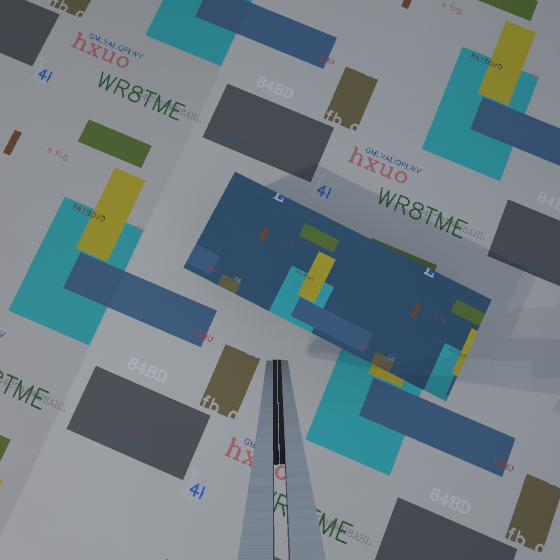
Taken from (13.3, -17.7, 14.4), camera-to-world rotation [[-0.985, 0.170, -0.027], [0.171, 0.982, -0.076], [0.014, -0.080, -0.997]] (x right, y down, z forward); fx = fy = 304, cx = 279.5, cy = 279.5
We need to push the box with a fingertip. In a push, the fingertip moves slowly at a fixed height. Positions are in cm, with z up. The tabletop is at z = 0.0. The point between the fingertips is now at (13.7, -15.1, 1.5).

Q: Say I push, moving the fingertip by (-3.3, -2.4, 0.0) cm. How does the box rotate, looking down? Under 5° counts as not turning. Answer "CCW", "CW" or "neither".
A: CCW

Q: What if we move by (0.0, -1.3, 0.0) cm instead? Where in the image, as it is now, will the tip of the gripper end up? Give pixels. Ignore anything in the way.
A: (271, 334)

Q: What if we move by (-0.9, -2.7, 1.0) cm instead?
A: (288, 297)

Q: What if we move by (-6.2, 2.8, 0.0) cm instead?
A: (436, 407)

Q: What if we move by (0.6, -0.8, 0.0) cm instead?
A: (258, 349)
